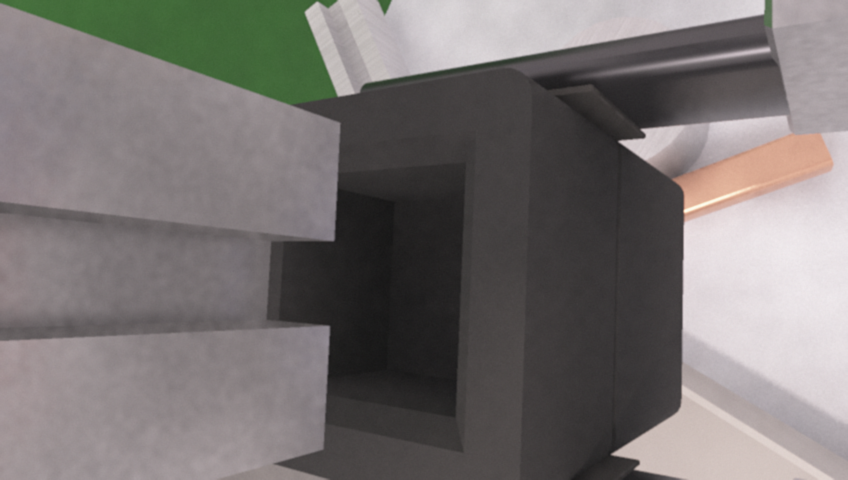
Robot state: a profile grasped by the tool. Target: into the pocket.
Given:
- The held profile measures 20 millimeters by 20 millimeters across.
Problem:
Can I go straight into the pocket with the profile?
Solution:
Yes. It's lined up and straight, so guide it straight in.
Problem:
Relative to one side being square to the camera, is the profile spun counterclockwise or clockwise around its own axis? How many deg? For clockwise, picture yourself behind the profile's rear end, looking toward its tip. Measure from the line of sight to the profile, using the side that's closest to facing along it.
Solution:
Clockwise, 0.3°
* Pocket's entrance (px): (347, 283)
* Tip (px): (225, 278)
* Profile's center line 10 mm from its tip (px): (82, 273)
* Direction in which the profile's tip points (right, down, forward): [0.56, 0.08, 0.83]
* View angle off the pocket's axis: 40.7°
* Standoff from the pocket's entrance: 13 mm
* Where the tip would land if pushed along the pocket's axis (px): (345, 283)
